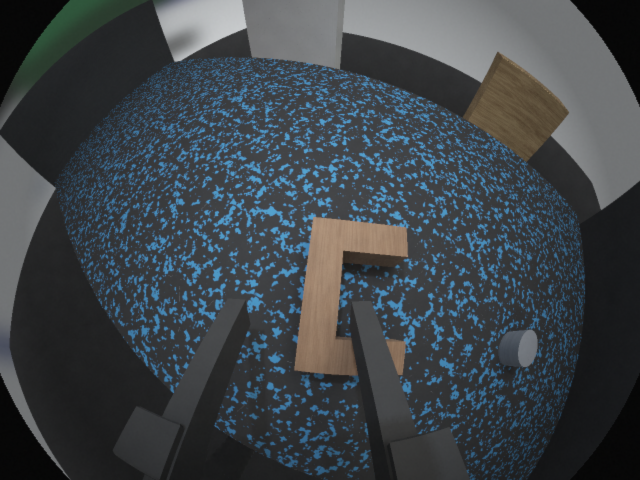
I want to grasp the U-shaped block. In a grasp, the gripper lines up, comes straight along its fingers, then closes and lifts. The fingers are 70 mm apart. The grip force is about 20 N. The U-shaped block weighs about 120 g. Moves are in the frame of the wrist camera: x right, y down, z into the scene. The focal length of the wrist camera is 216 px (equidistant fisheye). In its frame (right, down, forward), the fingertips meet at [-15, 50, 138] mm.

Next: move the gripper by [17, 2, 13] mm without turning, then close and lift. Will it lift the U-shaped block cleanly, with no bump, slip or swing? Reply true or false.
true
